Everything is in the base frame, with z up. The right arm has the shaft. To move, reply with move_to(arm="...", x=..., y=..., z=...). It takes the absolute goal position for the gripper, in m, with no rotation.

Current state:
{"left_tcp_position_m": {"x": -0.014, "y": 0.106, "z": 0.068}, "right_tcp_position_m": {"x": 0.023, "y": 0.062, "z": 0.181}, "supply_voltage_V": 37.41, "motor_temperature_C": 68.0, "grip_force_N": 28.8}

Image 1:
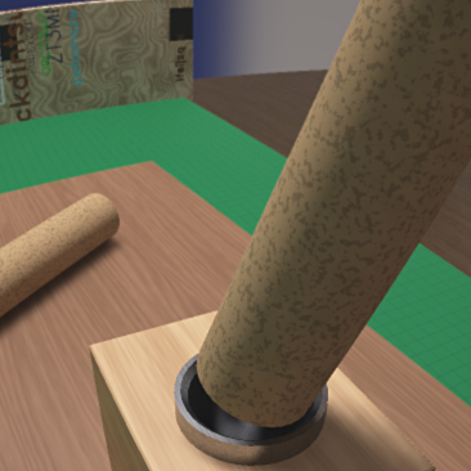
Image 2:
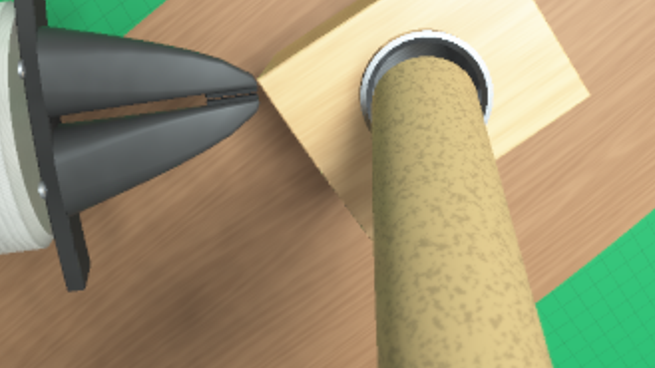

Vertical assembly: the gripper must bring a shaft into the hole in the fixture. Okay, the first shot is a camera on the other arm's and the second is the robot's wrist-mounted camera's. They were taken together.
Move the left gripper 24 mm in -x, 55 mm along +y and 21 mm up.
move_to(arm="left", x=-0.038, y=0.161, z=0.089)

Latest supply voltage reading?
37.41 V
